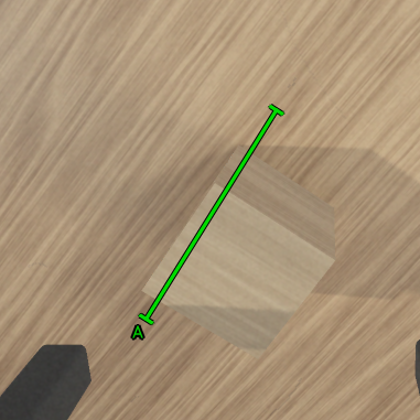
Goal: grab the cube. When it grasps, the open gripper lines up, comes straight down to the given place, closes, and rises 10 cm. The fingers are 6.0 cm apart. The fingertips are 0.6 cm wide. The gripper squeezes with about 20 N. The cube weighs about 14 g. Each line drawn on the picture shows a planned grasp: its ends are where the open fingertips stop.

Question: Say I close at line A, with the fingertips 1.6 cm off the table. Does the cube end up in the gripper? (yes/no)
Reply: yes
